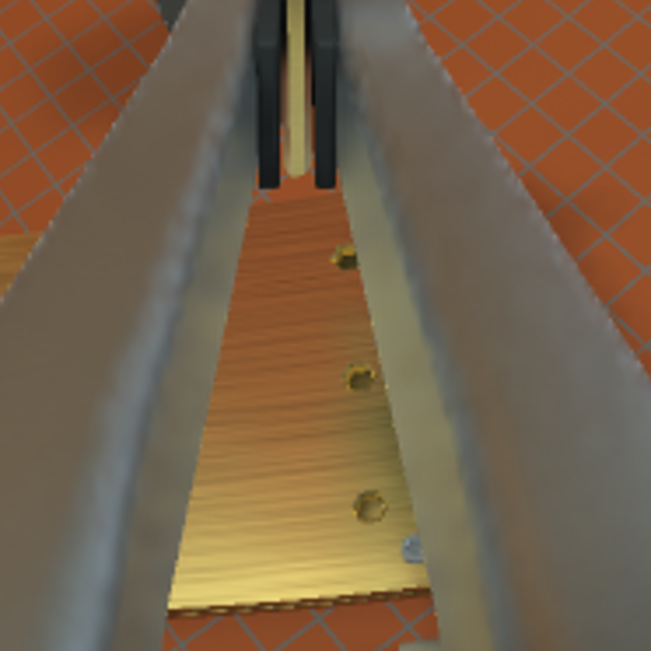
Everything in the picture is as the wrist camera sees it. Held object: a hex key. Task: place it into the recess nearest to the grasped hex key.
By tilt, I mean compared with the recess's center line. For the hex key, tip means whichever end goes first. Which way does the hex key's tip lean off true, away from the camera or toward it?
Away
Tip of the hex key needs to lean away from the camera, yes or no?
No
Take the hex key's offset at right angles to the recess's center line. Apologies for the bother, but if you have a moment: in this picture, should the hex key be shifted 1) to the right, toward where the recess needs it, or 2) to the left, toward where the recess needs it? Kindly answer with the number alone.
1
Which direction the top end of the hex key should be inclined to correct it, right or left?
It should be inclined to the left.
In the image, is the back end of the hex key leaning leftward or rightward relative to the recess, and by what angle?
Rightward, 8.2°
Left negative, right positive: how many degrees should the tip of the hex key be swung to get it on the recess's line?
8.2°
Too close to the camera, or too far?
Too far.
